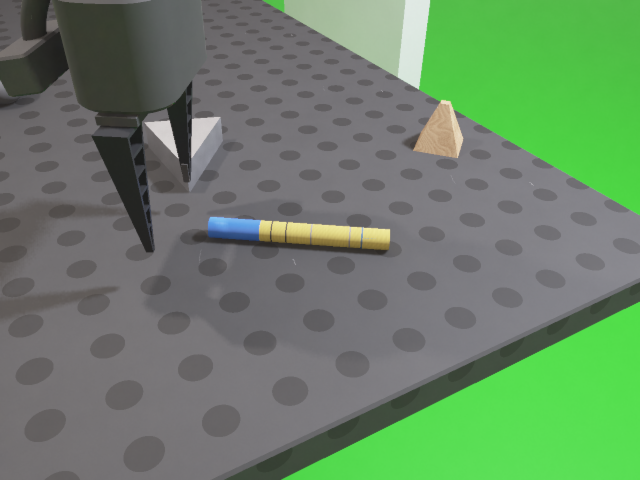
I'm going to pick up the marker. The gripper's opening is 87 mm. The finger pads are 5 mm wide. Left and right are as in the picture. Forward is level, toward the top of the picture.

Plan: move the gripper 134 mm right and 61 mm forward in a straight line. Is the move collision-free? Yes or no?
Yes
